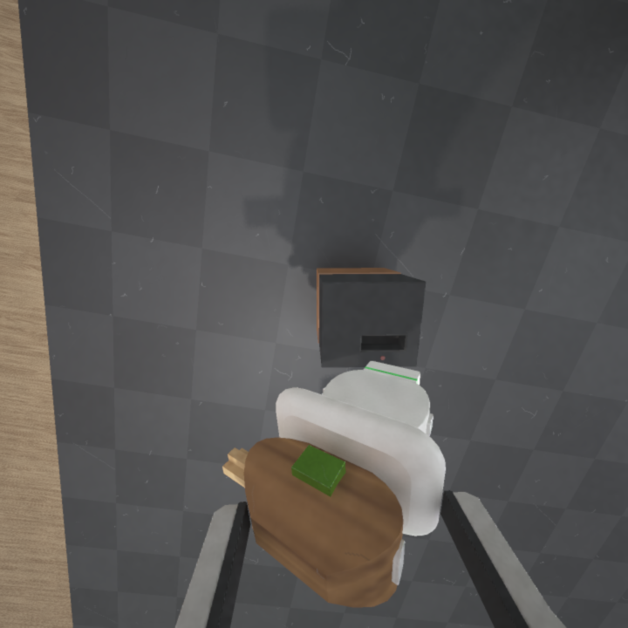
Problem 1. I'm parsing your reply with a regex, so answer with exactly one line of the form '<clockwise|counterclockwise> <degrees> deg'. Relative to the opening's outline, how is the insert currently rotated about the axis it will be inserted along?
counterclockwise 2.5 deg
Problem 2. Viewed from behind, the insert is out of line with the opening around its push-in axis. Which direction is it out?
Counterclockwise
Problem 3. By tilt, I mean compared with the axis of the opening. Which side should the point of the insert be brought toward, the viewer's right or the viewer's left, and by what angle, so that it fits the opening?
The viewer's left, 33.5°
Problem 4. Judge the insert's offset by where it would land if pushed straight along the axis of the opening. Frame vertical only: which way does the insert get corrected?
Toward the top
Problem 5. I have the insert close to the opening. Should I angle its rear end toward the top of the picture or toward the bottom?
Top
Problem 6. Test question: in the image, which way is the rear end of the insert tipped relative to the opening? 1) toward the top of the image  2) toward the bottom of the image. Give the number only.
2
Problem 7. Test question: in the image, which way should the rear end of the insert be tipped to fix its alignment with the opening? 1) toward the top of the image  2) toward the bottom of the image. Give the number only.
1
